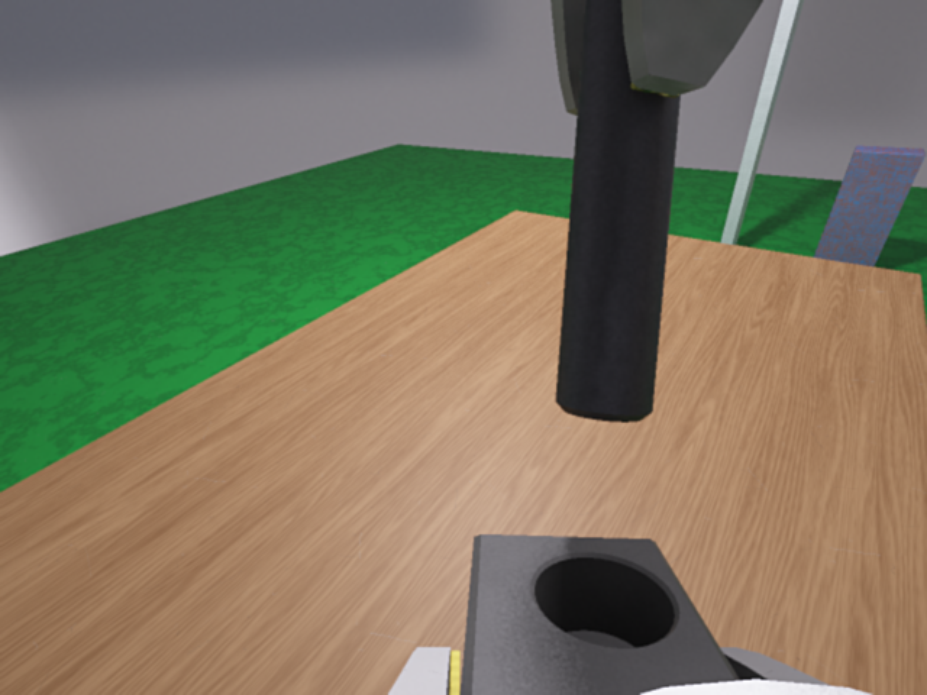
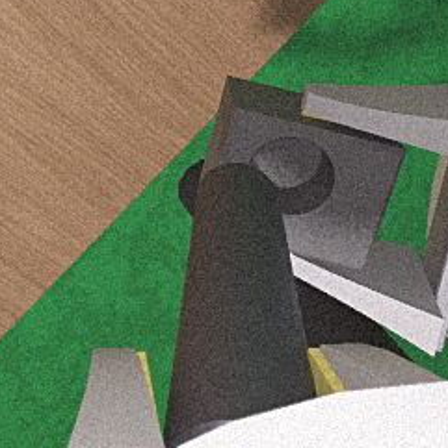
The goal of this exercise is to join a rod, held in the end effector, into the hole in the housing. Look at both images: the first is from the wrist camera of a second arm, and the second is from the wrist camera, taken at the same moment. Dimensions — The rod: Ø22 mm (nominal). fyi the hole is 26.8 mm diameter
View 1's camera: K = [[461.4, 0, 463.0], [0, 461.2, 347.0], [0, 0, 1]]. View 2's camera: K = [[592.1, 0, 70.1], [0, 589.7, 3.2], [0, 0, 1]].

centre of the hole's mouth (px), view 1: (601, 593)
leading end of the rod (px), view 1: (601, 413)
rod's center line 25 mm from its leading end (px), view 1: (610, 307)
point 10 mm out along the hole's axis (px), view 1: (603, 546)
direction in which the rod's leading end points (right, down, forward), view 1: [-0.06, 1.00, 0.06]
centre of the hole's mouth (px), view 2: (291, 178)
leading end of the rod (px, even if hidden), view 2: (237, 198)
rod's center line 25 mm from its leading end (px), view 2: (238, 241)
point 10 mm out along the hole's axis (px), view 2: (296, 193)
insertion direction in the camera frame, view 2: [0.19, -0.18, 0.97]
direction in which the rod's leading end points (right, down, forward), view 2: [0.26, -0.09, 0.96]
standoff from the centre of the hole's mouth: 31.1 mm
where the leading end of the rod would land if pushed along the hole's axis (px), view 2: (229, 151)
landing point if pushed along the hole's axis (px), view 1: (597, 536)
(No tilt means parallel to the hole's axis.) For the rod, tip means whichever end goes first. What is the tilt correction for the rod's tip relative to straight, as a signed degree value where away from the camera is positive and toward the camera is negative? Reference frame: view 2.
-6°
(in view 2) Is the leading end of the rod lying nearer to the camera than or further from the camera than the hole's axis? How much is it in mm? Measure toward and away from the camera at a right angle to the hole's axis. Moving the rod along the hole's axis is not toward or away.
13.1 mm nearer
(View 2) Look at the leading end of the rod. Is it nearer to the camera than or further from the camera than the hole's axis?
nearer
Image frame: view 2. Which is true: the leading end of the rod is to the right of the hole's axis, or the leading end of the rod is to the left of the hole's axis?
left
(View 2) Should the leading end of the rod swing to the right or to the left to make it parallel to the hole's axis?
left
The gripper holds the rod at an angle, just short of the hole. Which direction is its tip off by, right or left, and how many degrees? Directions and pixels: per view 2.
Right, 3 degrees
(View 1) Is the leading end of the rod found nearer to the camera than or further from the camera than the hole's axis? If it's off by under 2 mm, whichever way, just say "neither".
further
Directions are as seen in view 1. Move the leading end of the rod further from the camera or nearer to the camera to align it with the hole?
nearer
